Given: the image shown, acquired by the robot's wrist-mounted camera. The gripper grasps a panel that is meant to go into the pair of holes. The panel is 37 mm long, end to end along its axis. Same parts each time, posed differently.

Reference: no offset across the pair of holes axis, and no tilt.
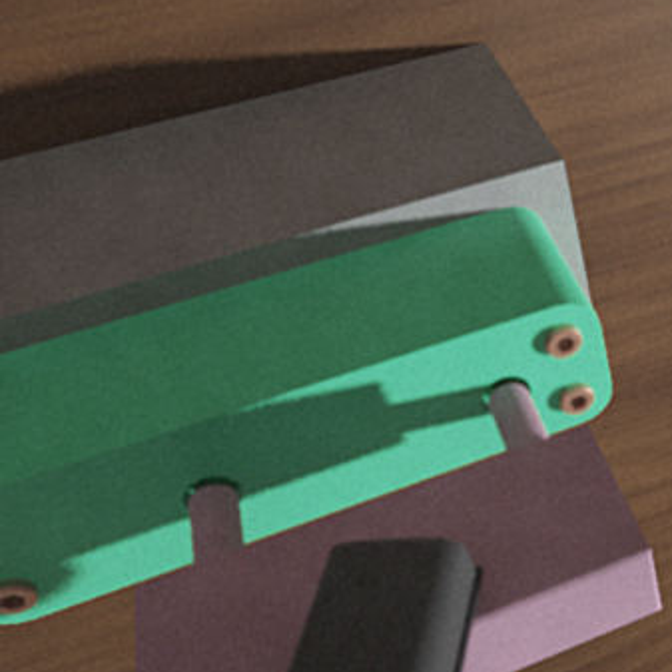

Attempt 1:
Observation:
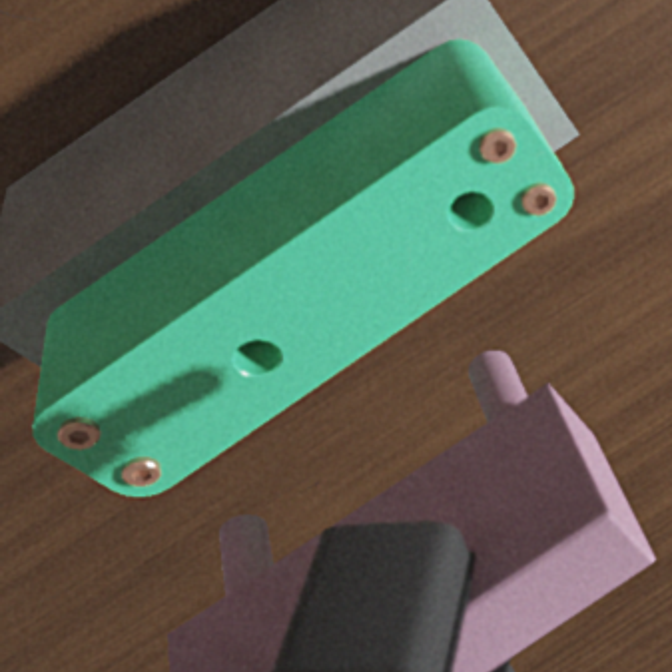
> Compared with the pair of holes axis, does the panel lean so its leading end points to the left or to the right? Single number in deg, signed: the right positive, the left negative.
-1
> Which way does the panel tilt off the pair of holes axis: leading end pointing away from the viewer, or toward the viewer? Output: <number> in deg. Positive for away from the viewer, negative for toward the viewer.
-1
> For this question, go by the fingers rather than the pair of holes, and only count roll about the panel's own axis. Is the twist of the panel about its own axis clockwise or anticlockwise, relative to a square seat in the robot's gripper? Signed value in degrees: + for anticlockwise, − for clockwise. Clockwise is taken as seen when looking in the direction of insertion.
20
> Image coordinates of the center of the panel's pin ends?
(366, 446)

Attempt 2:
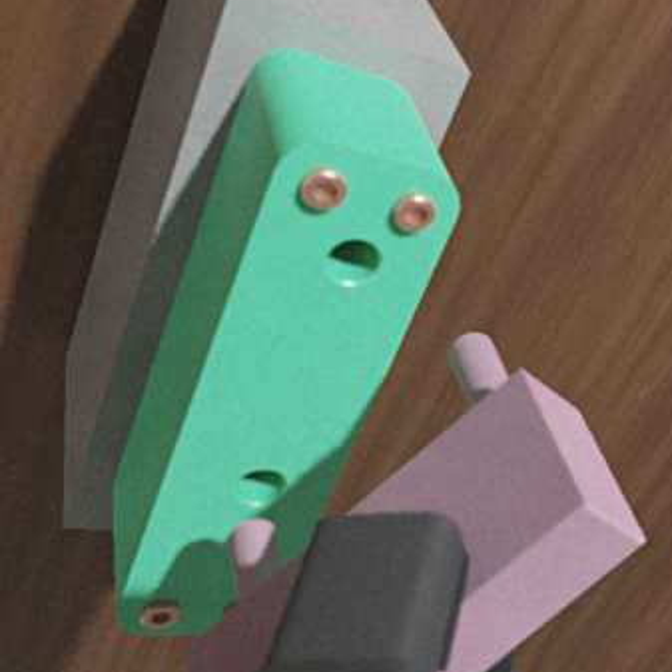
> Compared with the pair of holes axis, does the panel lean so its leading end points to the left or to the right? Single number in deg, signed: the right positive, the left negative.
-1
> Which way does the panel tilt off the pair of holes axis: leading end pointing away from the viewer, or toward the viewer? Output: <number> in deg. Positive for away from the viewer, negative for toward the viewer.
-1
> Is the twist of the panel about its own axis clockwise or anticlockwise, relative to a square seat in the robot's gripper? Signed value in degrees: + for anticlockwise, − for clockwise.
28
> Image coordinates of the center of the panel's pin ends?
(359, 440)

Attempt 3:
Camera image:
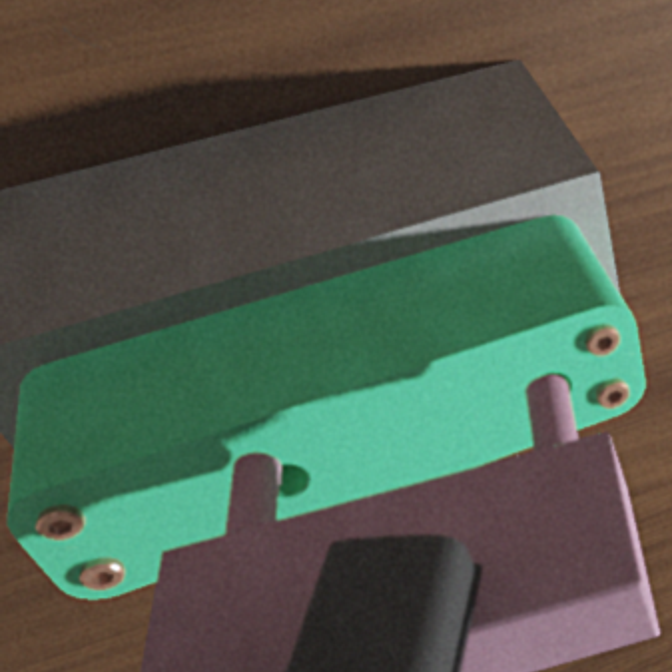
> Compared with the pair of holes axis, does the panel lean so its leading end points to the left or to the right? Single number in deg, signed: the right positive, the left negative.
11
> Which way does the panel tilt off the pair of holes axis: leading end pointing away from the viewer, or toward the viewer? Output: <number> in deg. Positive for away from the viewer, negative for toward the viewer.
-3
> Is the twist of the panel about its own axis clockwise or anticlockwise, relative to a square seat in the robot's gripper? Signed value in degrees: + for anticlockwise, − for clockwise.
4
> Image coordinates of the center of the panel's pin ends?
(403, 424)

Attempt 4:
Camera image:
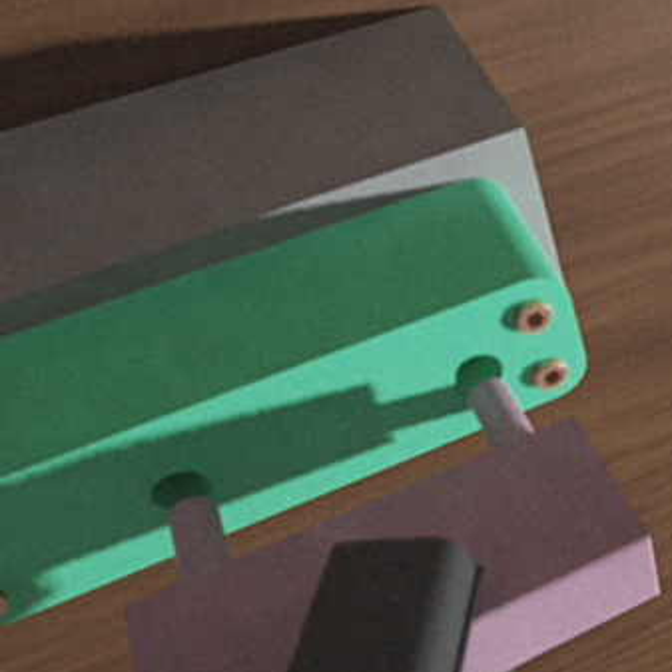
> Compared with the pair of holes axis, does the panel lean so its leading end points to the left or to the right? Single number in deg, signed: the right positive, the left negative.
-2
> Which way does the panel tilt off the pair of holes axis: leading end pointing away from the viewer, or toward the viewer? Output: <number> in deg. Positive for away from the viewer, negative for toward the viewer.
1
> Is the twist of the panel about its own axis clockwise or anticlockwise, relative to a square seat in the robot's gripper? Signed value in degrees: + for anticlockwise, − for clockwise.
0
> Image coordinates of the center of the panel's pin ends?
(346, 448)

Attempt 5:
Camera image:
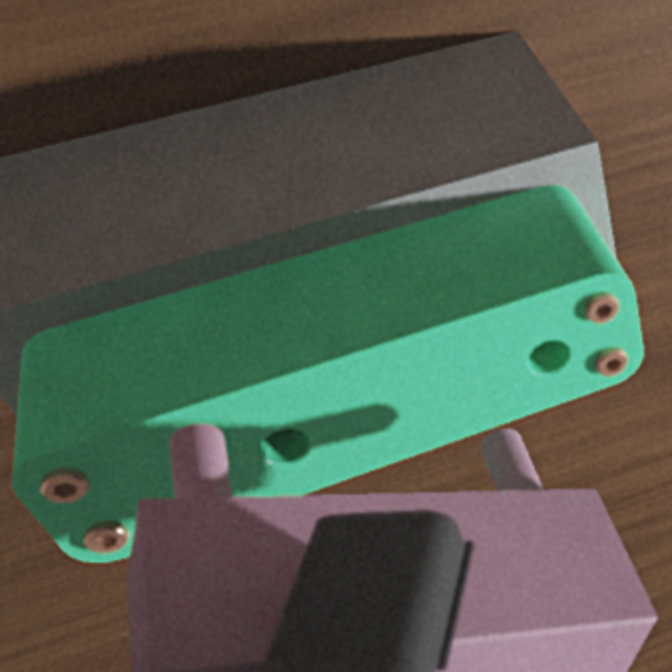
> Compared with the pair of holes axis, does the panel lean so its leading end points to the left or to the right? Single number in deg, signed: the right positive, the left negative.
0
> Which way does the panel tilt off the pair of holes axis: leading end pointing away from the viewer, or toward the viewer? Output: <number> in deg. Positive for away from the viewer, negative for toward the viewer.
-2
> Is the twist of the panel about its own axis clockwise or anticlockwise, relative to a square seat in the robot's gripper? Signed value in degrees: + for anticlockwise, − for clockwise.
-29
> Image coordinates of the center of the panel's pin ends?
(360, 439)
